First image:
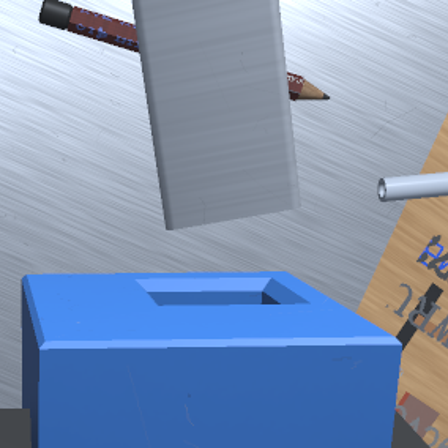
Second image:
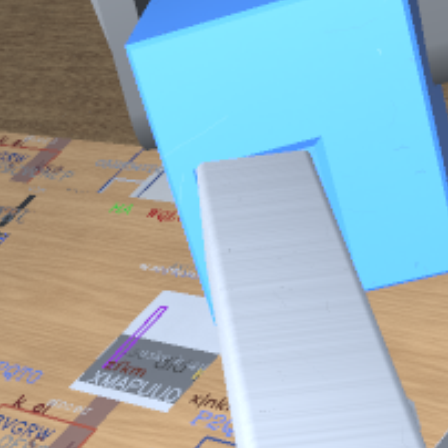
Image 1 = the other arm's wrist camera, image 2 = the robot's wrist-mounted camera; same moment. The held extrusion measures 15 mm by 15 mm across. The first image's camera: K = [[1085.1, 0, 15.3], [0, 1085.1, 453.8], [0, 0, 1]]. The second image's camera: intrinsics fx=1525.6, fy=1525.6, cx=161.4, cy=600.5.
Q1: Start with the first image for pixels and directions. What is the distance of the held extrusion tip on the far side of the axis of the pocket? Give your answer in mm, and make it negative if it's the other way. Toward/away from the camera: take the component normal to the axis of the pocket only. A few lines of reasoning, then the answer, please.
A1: The first image: tip at [231, 209], pocket at [217, 290]
The second image: tip at [257, 212], pocket at [274, 215]
Let g be the gap along the axis, d the offset away from the first image's camera, and s the offset to the right in the first image
s ≈ 1.0 mm
In the first image it looks 9.5 mm out along the axis: 0.98 g + 0.18 d = 9.5
In the second image it looks 0.0 mm out along the axis: 0.38 g + 0.89 d + 0.23 s = 0.0
Solving: g = 10.6 mm, d = -4.8 mm
Answer: -4.8
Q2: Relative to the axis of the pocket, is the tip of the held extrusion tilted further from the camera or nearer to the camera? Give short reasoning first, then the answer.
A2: If it were straight, the held extrusion would be seen about 84° from end-on
It's seen about 81° from end-on
Its rear end leans 84 - 81 = 3° nearer to the camera, so its tip points further from the camera
Answer: Further
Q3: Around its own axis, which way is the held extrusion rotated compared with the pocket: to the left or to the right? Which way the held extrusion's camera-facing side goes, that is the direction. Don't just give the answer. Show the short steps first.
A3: Across its tip, its midline runs from [167, 220] to [296, 198]
Matched to the pocket, that would run from [168, 222] to [294, 196]
So it's rolled about 11° to the left
Answer: Left
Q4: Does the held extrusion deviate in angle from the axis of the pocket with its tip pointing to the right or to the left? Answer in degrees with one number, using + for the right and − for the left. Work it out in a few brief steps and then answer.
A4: Tip at [231, 209]
20 mm back along its center line: [207, 30]
If it were straight, that would be at [241, 26]
The difference has a component of 33.5 px to the left
At about 9.12 px/mm, that's 33.5 / 9.12 = 3.7 mm
Its rear end leans asin(3.7 / 20) = 11° that way, so its tip points to the right
Answer: 11
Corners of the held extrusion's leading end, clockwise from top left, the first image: [168, 211], [291, 189], [302, 207], [165, 231]
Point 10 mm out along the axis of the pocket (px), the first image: [222, 208]
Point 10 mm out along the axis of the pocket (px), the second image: [267, 244]
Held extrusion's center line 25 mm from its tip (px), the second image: [276, 281]
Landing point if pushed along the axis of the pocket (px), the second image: [265, 183]
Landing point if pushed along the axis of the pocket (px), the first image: [225, 297]
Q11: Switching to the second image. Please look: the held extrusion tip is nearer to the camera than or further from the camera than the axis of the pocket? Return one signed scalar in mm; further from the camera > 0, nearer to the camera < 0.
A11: -4.2
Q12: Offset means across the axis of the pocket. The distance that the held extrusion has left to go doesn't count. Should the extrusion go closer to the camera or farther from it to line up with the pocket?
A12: Farther
